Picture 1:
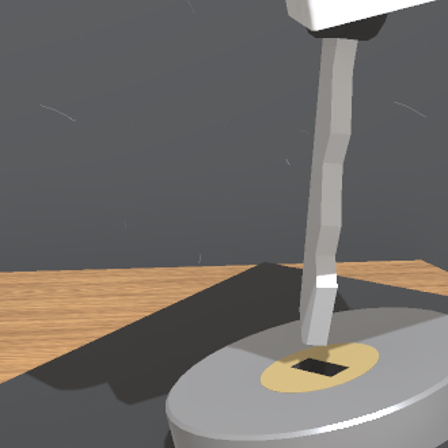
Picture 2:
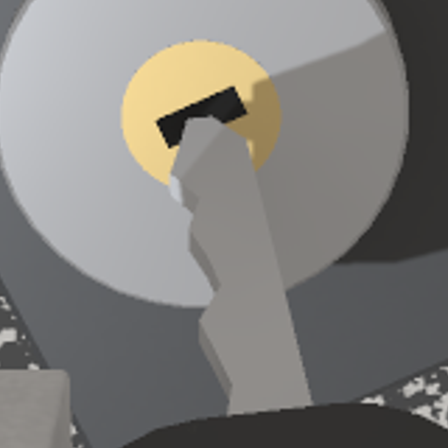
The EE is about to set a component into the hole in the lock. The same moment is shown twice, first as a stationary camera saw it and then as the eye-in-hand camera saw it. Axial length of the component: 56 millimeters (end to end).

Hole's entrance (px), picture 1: (319, 367)
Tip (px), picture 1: (314, 344)
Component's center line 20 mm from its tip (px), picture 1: (332, 140)
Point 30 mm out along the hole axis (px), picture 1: (252, 76)
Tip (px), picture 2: (199, 128)
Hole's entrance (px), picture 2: (201, 117)
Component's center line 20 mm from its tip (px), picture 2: (241, 317)
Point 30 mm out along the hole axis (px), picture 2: (194, 276)
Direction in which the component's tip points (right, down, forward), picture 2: [-0.18, -0.57, 0.81]
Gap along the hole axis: 2.6 mm
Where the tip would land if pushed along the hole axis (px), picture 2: (200, 117)
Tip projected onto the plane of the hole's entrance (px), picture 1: (319, 367)
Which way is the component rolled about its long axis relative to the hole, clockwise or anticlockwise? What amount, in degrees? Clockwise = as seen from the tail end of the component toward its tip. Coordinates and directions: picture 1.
24 degrees clockwise
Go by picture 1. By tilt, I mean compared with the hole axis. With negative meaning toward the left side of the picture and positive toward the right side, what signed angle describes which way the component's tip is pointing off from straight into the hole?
-18°
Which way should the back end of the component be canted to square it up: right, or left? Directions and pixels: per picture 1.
It should be canted left.
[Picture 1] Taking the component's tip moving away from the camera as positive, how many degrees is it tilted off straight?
-13°
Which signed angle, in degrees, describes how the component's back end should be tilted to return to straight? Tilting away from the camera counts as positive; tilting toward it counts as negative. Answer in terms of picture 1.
-13°
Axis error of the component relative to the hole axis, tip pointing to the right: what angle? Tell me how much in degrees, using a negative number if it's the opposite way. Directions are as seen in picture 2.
-10
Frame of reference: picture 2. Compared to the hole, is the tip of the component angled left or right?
Left.
